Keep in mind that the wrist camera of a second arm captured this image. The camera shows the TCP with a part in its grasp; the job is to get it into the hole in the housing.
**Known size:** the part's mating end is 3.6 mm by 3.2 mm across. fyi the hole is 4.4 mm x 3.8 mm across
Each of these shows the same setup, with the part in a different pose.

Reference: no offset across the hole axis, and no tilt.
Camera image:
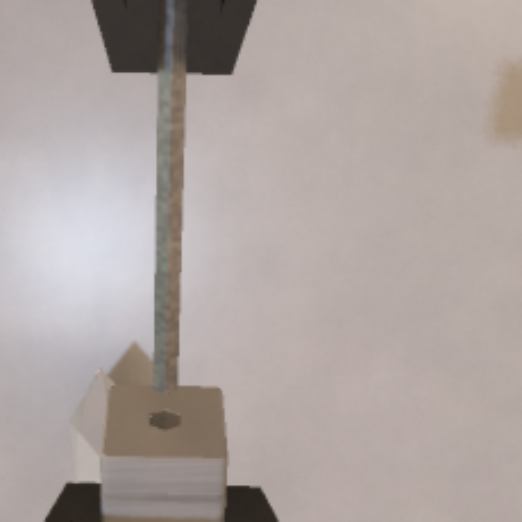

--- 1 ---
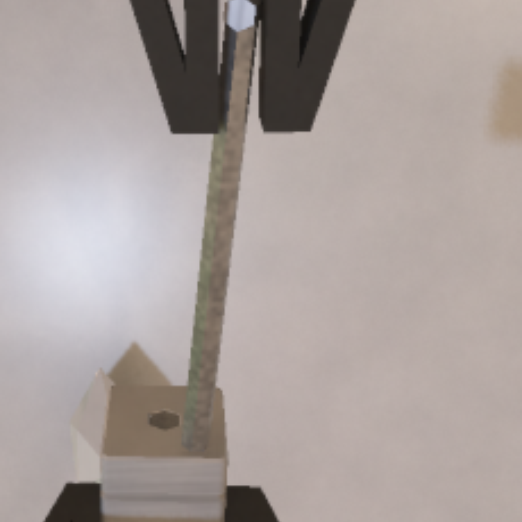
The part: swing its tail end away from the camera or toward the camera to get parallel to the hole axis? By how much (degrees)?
0°
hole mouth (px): (164, 419)
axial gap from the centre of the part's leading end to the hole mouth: 0.2 mm

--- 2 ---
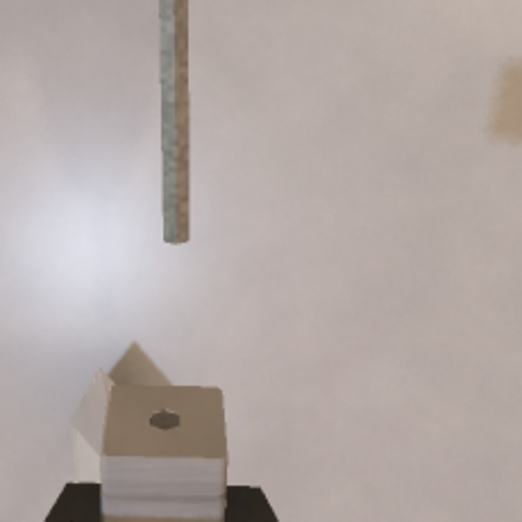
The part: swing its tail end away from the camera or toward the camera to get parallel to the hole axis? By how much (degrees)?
toward, 1°
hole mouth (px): (164, 419)
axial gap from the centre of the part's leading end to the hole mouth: 25.7 mm

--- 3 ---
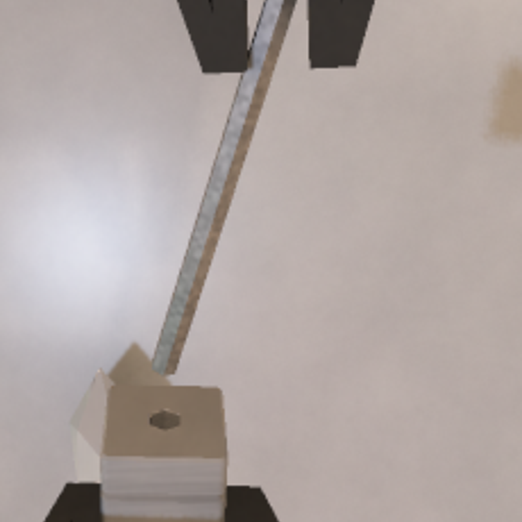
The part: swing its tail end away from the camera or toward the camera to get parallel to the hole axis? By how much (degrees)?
0°
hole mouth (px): (164, 419)
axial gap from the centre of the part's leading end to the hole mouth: 6.2 mm

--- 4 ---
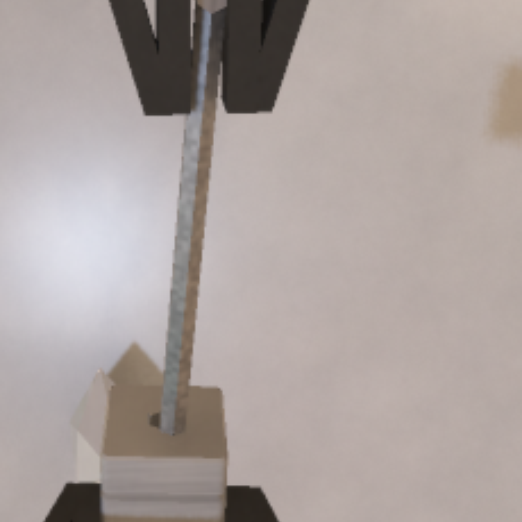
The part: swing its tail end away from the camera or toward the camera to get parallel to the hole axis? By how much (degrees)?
toward, 3°
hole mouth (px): (164, 419)
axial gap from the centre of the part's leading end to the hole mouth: 1.1 mm

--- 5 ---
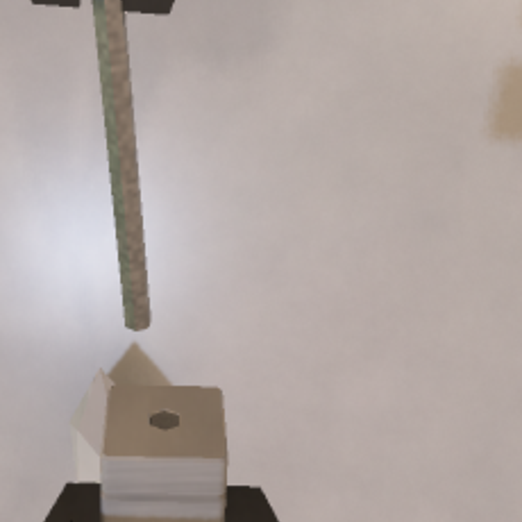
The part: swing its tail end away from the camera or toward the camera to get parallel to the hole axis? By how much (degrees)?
away, 5°
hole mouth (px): (164, 419)
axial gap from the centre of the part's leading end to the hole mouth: 11.4 mm

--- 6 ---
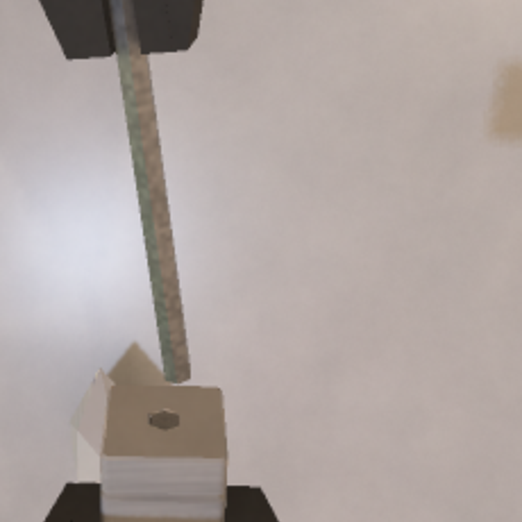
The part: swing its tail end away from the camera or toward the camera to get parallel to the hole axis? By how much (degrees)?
0°
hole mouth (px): (164, 419)
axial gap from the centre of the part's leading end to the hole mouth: 7.8 mm

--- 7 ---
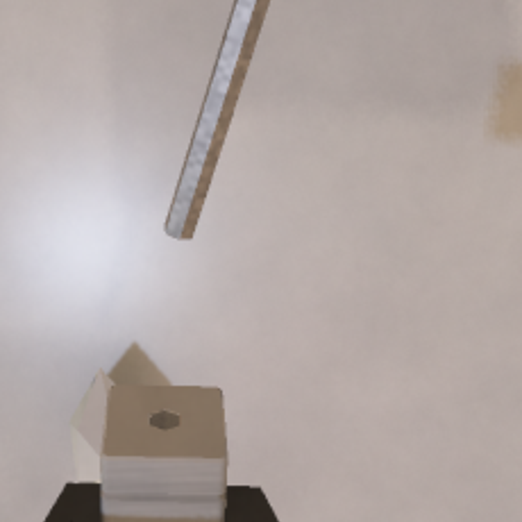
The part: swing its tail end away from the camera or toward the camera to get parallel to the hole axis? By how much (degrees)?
away, 1°
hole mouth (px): (164, 419)
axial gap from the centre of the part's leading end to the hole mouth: 29.4 mm
